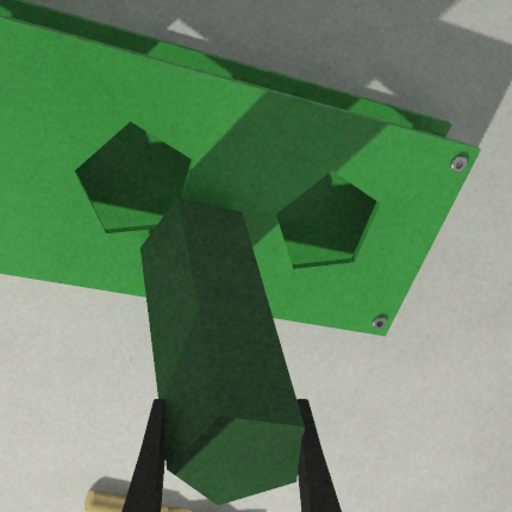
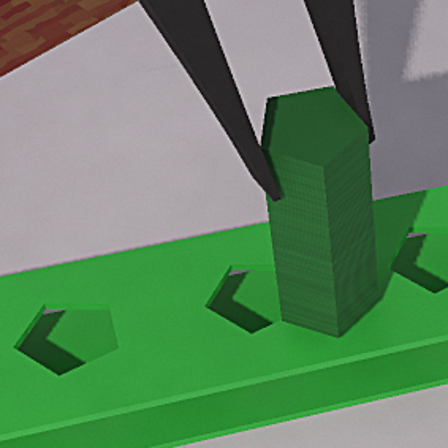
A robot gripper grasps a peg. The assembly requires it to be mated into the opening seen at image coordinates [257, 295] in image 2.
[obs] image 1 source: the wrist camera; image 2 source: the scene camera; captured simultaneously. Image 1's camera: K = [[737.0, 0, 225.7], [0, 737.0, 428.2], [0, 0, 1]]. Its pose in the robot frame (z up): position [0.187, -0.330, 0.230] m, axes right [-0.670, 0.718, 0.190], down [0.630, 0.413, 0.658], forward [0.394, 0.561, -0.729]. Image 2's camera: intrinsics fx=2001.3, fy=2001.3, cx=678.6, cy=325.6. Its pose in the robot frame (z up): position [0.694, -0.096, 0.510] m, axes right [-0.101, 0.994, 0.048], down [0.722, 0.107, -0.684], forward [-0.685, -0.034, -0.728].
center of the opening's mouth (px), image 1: x=136, y=184
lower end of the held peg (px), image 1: x=196, y=243
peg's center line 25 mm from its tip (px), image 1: x=207, y=295
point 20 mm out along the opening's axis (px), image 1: x=144, y=215
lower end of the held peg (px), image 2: x=327, y=298
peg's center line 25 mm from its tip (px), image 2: x=322, y=251
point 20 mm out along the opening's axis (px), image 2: x=251, y=252
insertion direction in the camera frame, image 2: [-0.05, 0.68, 0.73]
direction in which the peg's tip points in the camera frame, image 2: [-0.08, 0.59, 0.80]
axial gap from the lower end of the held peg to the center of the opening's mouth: 4 mm
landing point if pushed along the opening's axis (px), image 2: x=328, y=307
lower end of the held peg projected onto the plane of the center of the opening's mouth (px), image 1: x=194, y=237
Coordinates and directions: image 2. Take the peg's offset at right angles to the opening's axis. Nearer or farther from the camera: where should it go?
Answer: farther
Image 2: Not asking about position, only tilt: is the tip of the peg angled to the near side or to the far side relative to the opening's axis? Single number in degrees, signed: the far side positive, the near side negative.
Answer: 7
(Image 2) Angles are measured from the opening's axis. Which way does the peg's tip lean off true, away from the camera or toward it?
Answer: Away
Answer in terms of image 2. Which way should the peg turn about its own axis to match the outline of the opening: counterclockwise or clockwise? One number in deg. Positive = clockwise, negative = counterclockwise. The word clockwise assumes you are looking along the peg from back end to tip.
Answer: 17
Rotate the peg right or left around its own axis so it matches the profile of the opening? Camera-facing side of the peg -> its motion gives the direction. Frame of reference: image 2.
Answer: left
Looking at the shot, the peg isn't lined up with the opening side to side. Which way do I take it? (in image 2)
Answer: Left
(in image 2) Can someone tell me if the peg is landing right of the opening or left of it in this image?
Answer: It's landing right of it.
